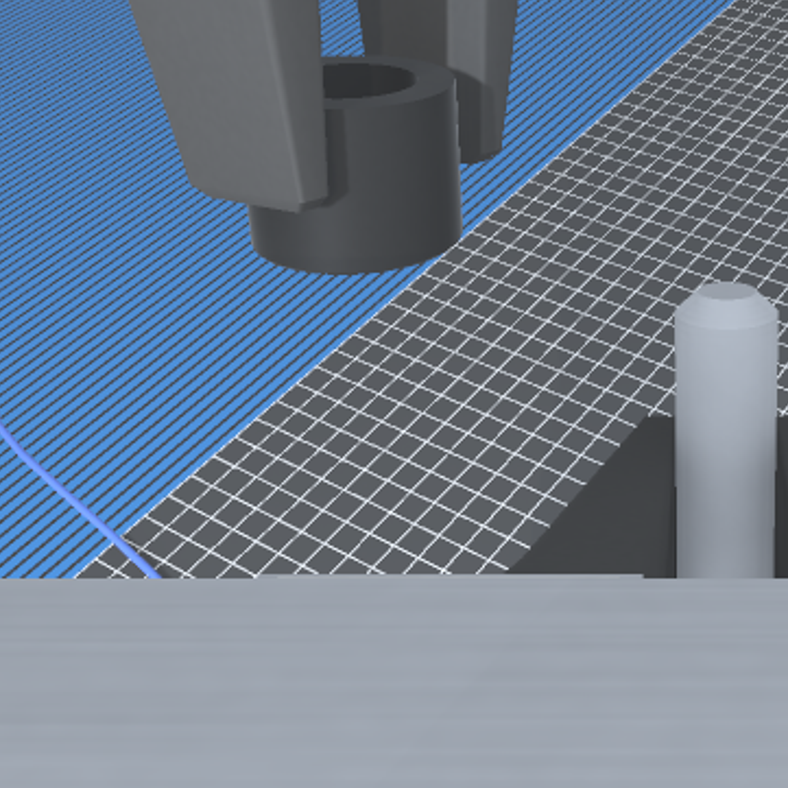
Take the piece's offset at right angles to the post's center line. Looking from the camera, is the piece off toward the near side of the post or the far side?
Far side
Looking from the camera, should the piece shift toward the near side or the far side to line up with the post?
Near side
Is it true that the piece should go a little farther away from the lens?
No
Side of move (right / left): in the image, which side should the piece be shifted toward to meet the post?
Right
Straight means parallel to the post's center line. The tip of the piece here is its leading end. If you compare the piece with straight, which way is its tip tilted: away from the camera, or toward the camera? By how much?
Away from the camera, 6 degrees
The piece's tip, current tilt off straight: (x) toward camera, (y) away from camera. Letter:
y
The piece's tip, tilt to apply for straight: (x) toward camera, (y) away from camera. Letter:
x
